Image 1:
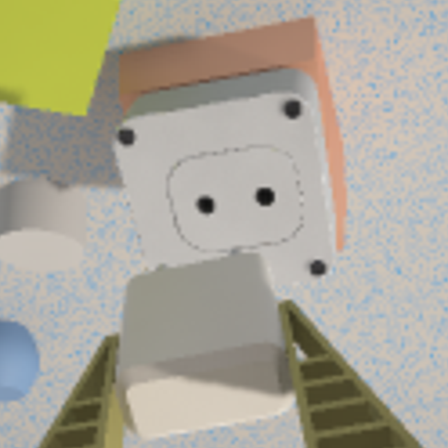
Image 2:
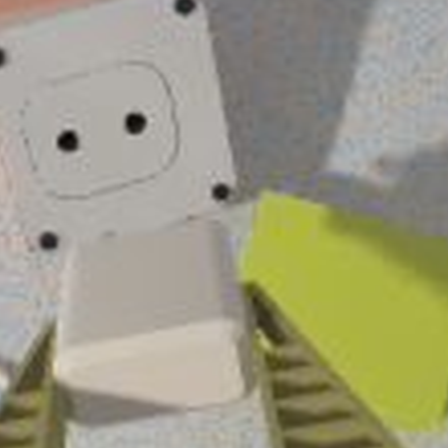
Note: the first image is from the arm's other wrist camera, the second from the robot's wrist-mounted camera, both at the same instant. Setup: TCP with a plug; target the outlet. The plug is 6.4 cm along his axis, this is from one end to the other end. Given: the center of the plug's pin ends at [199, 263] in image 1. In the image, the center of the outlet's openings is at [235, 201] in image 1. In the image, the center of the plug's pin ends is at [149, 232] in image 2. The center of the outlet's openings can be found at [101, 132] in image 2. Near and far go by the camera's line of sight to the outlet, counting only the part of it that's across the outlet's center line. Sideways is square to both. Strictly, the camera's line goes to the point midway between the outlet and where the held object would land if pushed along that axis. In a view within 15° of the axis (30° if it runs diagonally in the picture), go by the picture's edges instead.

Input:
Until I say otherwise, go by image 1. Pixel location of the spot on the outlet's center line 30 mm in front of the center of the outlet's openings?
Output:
[221, 244]
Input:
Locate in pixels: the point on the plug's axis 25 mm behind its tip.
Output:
[201, 308]
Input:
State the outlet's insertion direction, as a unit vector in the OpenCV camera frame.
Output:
[0.18, -0.58, 0.80]
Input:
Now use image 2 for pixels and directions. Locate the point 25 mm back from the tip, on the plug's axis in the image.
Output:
[151, 282]
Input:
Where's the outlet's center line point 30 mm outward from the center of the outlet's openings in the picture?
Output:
[119, 164]
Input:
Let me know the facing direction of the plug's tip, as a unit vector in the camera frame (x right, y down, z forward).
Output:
[0.01, -0.53, 0.85]
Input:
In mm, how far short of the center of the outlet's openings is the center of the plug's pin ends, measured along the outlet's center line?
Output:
Unclear at this size: roughly 38 to 67 mm. A closer look would help.
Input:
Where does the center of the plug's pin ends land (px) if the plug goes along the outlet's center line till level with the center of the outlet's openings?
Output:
[110, 161]
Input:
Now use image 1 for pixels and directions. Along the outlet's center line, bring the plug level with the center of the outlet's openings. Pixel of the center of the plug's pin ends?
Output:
[228, 175]
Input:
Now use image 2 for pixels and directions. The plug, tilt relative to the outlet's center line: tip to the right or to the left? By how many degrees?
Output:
11° right
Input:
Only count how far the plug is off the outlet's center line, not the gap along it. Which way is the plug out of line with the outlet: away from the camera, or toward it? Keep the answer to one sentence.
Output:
It is out of line away from the camera.
